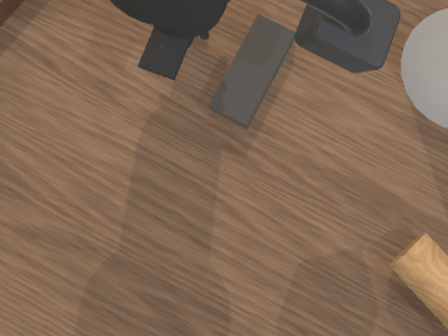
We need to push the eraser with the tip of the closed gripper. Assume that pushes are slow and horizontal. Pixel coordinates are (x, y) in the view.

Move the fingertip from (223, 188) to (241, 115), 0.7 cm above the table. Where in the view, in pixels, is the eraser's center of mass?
(252, 71)

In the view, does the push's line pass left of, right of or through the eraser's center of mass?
Through it

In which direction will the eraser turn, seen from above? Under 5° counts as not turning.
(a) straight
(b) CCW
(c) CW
a
